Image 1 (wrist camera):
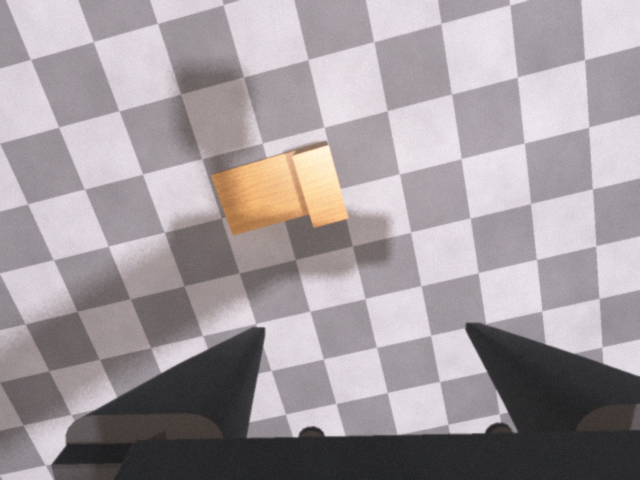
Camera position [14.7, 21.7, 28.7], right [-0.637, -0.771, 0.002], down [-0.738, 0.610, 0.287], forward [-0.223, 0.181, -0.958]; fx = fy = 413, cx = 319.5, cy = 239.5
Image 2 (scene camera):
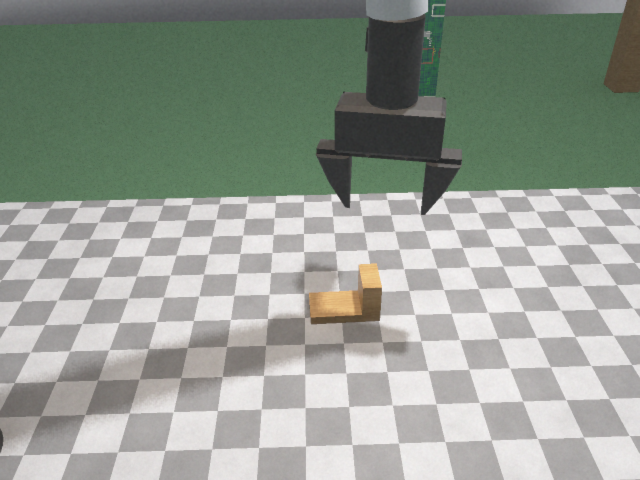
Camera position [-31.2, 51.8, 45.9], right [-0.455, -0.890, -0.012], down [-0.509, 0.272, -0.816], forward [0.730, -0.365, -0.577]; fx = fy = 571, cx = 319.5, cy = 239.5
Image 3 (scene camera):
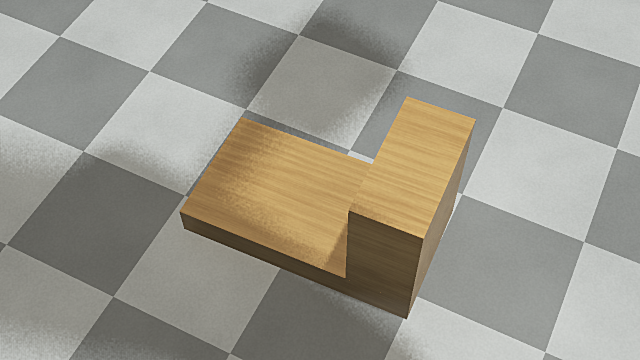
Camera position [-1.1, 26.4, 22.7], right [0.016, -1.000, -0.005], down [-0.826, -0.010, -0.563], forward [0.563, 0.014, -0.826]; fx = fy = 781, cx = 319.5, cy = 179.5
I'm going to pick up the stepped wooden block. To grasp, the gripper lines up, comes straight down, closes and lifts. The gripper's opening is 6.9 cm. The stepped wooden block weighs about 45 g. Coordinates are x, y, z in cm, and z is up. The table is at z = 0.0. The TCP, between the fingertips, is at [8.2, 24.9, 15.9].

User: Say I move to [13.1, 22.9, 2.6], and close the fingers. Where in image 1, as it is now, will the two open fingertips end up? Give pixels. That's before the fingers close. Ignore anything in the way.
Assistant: [264, 150] and [376, 148]

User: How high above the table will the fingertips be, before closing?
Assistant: 2.6 cm

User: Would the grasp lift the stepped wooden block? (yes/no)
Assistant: yes

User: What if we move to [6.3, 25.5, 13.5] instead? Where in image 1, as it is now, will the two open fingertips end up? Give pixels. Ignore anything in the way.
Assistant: [292, 341] and [459, 338]

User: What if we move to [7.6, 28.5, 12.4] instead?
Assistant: [224, 348] and [379, 344]
